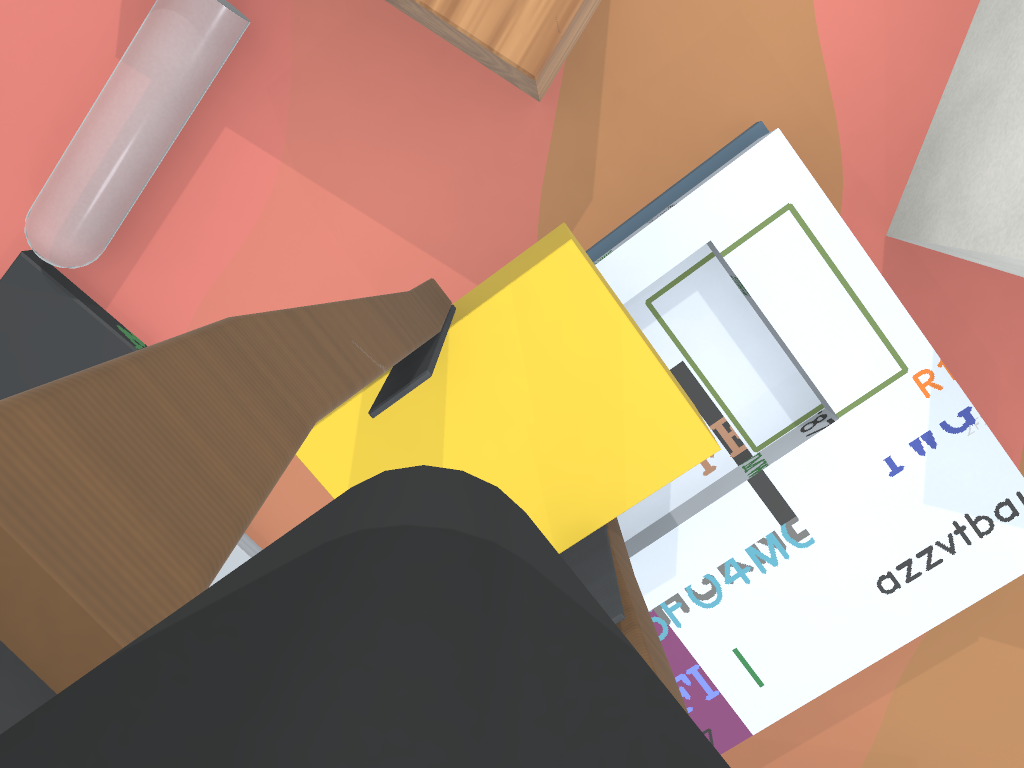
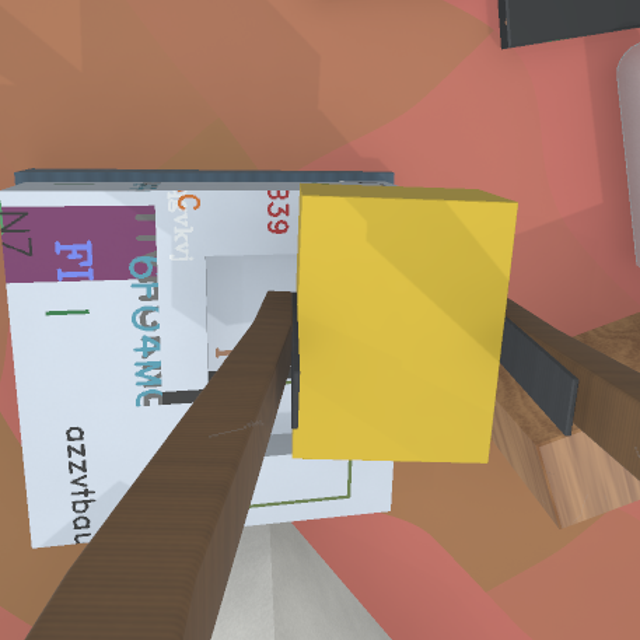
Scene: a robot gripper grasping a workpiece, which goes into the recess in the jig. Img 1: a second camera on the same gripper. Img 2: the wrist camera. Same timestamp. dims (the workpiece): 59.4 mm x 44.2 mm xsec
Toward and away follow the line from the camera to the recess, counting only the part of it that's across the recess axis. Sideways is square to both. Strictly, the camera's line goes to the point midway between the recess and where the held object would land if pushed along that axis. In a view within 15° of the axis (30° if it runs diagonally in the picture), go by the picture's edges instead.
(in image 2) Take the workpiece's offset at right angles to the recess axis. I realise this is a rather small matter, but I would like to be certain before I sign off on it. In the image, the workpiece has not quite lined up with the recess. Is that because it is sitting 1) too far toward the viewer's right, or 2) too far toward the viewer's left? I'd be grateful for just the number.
1

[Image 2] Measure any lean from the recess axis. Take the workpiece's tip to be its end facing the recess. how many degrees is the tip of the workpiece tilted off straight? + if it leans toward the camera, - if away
-5°

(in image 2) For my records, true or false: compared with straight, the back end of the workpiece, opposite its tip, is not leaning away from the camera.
True

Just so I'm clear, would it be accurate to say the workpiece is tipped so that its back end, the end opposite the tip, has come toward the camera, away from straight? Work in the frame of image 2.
Yes

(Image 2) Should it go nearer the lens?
No

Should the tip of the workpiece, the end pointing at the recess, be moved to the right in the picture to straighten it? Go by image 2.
No

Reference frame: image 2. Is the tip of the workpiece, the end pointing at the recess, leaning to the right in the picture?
Yes

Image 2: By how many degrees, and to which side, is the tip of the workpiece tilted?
7° to the right
